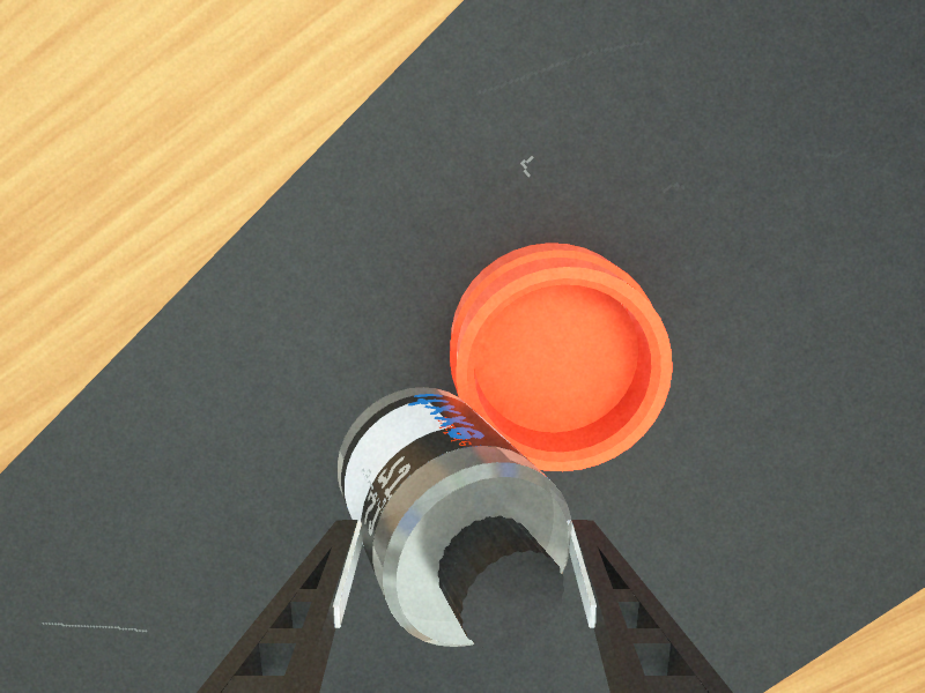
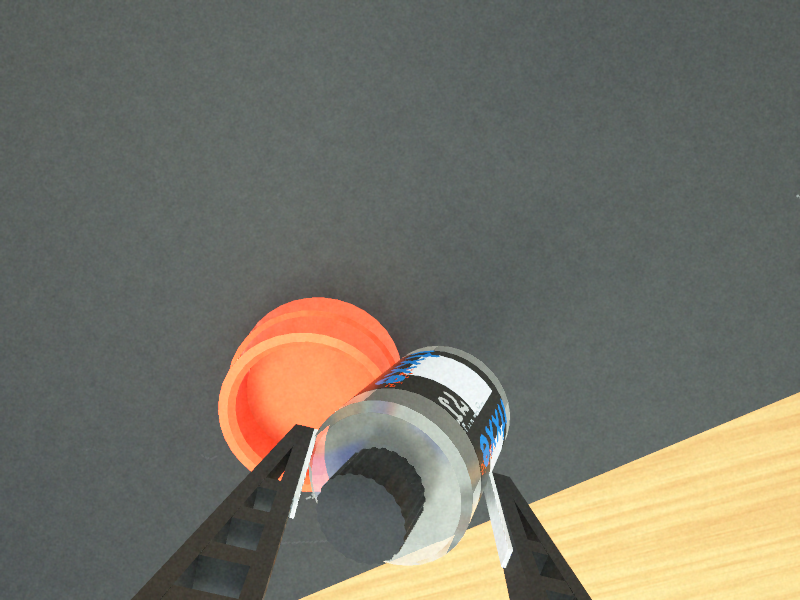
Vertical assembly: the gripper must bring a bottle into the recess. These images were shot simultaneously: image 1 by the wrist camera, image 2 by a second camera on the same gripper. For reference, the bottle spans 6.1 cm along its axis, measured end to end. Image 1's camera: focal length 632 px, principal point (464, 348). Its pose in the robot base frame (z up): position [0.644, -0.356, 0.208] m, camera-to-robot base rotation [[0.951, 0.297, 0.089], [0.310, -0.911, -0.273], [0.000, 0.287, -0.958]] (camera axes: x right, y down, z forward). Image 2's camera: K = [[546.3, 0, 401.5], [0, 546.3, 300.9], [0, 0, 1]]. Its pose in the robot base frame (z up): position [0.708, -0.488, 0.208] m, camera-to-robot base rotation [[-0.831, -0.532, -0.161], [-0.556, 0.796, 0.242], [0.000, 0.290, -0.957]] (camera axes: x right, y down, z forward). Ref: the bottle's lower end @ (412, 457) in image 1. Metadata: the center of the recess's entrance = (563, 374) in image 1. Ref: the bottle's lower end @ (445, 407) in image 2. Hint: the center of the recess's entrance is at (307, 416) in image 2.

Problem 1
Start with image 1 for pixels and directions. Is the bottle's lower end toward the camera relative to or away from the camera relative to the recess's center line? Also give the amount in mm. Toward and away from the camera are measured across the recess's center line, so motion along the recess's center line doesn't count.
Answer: Away, 15.6 mm

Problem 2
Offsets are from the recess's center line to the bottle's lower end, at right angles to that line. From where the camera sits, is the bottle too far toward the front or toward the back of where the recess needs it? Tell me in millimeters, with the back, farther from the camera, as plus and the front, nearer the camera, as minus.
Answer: +15.6 mm

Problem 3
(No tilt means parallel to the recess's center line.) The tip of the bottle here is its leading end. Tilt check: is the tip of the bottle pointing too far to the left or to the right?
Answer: left

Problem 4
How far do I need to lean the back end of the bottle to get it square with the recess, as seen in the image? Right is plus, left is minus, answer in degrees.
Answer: -21°
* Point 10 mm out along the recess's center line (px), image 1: (569, 387)
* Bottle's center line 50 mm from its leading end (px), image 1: (489, 566)
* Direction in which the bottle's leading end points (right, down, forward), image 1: [-0.36, -0.25, 0.90]
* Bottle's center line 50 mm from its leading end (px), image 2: (380, 491)
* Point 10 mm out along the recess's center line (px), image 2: (301, 432)
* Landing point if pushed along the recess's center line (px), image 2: (443, 393)
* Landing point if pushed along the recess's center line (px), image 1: (414, 441)
